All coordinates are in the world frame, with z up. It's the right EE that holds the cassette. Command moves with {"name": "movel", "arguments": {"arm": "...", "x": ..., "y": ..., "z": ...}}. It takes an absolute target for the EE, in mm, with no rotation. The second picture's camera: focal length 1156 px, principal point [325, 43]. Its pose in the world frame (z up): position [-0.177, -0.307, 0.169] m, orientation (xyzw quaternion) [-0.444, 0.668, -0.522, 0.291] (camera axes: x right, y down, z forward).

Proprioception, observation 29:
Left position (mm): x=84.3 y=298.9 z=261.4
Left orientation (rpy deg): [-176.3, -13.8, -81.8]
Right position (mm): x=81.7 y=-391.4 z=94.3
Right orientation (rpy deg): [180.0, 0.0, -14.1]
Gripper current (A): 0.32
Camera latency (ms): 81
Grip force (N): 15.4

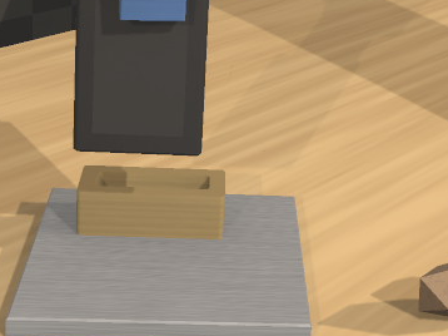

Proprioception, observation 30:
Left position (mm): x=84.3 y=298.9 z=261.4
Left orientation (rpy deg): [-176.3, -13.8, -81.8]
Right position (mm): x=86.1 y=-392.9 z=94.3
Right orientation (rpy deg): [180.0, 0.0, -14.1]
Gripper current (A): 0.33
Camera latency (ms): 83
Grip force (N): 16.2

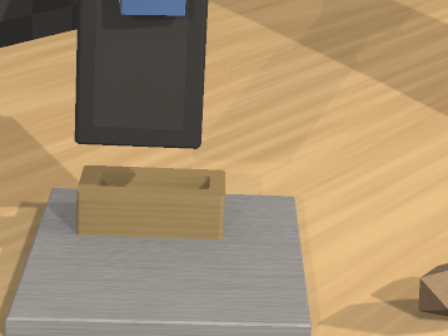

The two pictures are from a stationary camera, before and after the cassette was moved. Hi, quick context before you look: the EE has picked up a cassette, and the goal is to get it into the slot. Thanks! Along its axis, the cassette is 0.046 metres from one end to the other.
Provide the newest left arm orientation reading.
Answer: [-176.3, -13.8, -81.8]
